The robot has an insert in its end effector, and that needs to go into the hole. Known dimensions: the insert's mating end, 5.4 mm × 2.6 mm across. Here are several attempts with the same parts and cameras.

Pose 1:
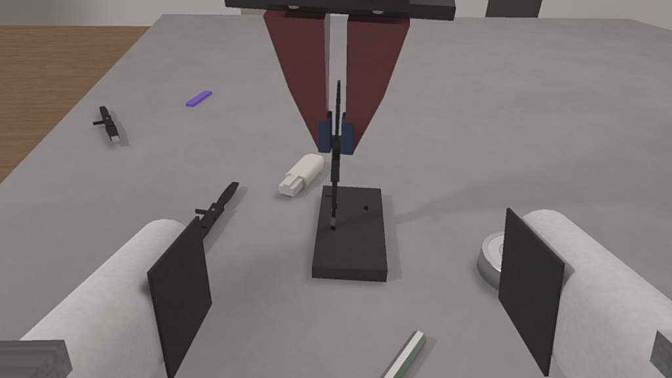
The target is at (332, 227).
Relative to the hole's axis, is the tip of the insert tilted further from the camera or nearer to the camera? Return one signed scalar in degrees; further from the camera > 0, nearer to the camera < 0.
-1
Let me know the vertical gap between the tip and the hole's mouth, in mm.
1.8 mm

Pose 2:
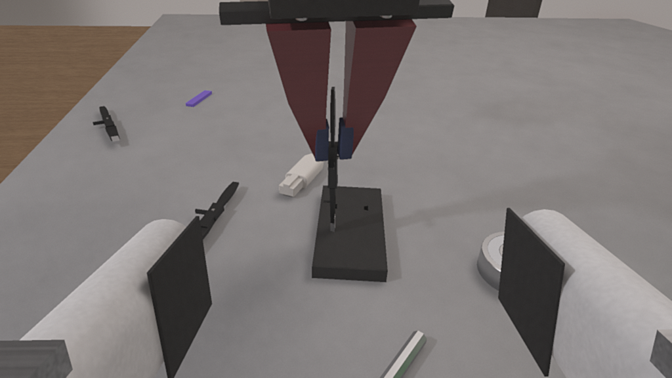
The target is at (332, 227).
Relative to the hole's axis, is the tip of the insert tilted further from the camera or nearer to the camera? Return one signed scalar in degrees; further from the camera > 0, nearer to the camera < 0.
1
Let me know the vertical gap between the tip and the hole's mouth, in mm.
0.2 mm

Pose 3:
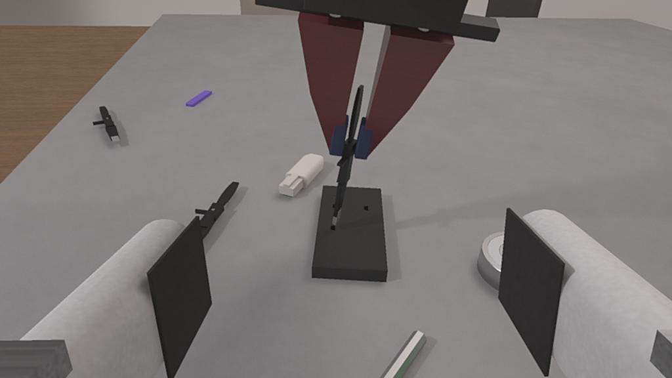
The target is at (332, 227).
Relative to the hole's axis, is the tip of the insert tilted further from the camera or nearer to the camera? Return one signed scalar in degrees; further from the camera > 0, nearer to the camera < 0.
5
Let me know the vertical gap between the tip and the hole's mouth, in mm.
3.9 mm

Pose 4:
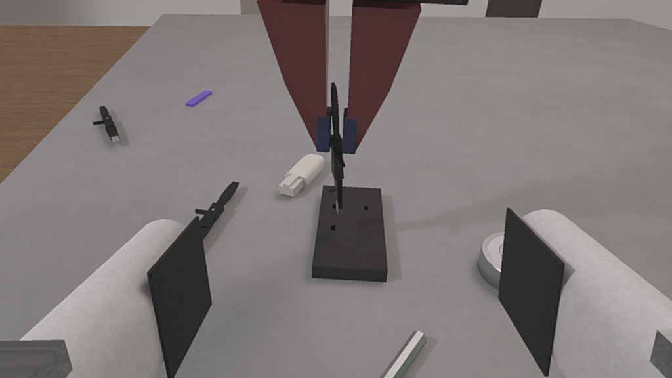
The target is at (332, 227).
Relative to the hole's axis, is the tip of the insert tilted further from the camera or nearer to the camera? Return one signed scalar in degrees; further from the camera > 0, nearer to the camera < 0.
15
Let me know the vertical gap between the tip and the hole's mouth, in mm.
11.5 mm

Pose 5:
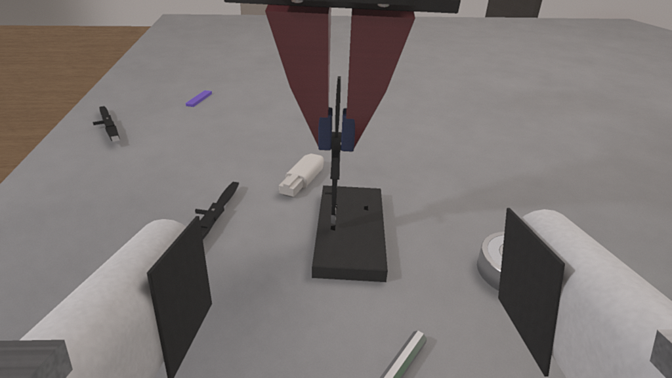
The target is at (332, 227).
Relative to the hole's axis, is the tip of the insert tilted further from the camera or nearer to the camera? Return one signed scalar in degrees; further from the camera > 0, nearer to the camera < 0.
0
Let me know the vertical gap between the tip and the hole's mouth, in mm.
4.6 mm

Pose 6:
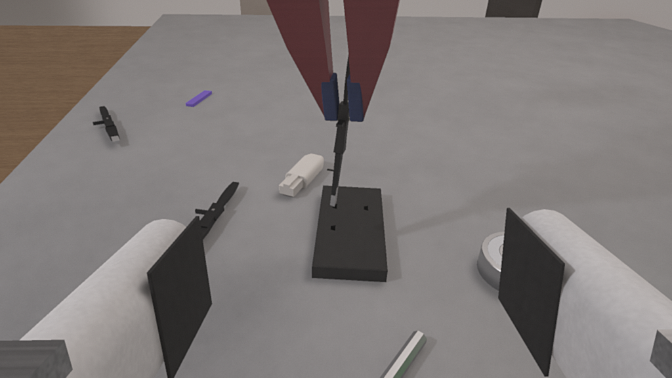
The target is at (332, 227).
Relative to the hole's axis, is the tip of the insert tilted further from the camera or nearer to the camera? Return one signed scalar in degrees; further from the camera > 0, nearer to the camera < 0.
-6
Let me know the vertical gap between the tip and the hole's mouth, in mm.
24.6 mm

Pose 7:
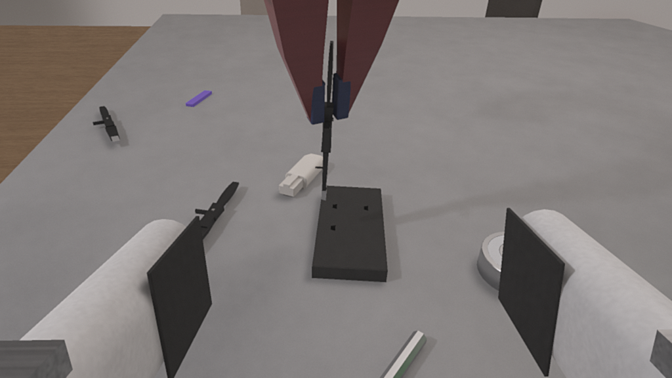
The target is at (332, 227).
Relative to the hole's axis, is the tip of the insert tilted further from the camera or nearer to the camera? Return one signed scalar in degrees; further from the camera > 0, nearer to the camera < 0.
2
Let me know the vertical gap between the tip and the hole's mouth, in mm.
22.5 mm

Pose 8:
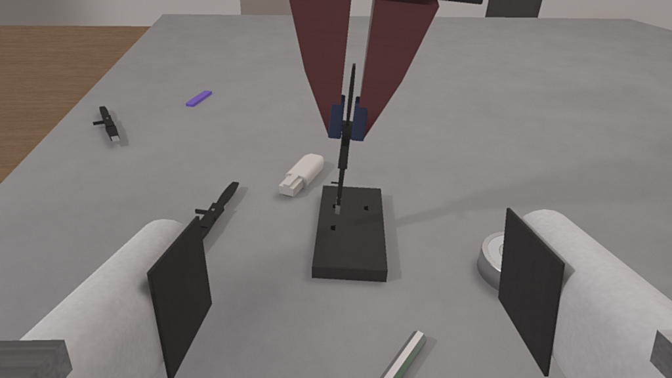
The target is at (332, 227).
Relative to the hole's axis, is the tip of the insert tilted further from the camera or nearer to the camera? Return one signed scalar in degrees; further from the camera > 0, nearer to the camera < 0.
0
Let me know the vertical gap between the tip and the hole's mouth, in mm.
11.4 mm
